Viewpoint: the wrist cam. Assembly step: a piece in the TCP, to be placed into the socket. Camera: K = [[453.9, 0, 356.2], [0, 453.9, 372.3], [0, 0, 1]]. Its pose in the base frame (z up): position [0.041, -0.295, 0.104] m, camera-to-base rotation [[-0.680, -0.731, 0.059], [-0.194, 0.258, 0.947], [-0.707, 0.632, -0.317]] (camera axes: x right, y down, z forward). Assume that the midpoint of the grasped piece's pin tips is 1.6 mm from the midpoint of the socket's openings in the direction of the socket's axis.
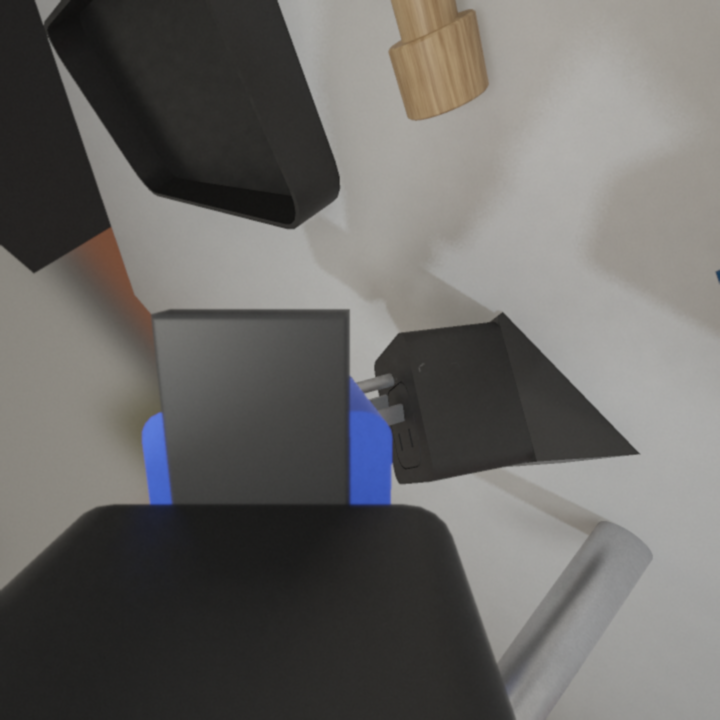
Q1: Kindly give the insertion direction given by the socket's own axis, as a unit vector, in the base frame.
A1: [-0.55, 0.00, -0.84]

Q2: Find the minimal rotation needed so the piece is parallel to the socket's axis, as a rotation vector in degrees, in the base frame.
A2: [-3, 7, 2]

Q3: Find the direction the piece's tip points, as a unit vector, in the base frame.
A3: [-0.43, 0.07, -0.90]

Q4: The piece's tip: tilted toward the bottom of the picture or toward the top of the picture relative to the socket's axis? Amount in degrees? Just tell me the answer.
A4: 7 degrees up

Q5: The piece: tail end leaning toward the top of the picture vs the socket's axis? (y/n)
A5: no

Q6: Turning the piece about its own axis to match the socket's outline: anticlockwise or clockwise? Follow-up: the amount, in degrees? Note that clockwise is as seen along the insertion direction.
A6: 29 degrees anticlockwise

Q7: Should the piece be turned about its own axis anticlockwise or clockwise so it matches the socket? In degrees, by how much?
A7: 29 degrees anticlockwise
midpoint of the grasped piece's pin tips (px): (394, 394)
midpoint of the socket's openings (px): (402, 426)
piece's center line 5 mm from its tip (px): (382, 397)
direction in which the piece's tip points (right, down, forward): [0.92, -0.24, 0.32]
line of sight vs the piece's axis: 67 degrees
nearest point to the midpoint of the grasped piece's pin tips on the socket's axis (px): (398, 427)
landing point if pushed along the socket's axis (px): (398, 393)
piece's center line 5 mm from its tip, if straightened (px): (381, 396)
